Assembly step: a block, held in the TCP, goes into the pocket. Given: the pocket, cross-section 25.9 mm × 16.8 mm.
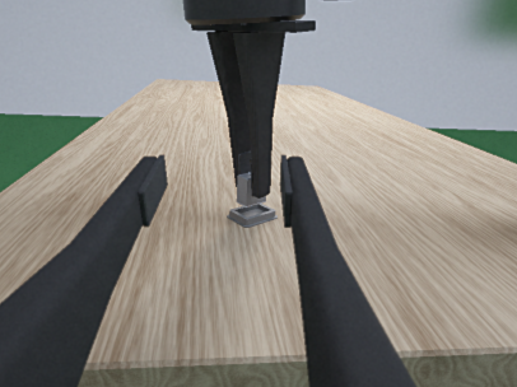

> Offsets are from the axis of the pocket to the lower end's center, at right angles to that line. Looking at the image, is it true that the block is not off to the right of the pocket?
Yes
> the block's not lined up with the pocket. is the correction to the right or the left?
to the right
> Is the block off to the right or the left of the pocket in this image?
The left
